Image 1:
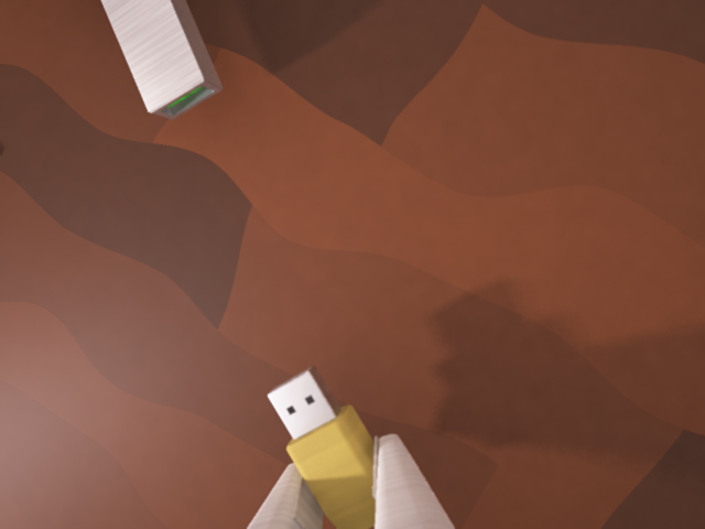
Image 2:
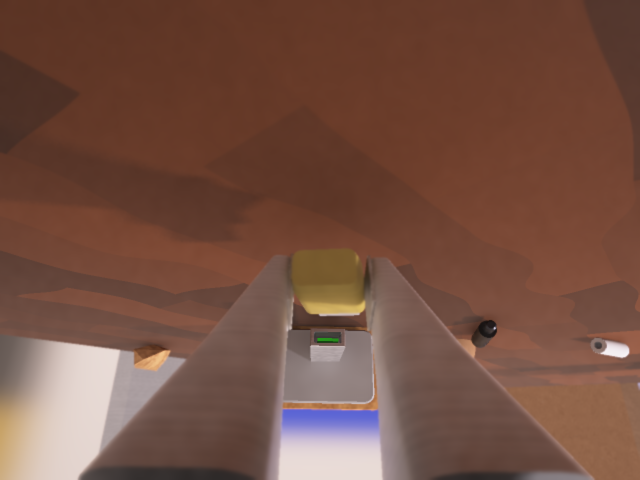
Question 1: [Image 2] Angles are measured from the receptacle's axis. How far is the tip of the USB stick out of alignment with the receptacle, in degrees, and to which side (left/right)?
9 degrees, right
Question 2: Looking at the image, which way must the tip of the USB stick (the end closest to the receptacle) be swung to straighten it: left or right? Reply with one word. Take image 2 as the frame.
left
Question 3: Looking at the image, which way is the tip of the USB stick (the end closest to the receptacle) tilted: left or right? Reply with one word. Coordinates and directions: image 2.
right
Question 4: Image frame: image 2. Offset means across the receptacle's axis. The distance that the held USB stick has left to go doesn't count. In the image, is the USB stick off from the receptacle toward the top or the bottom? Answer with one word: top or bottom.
bottom
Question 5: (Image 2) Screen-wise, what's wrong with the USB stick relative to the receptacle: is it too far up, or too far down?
It's too far down on the screen.
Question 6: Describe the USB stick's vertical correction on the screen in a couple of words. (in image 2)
Move it up
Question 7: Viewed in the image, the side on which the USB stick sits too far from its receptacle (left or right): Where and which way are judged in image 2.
Right
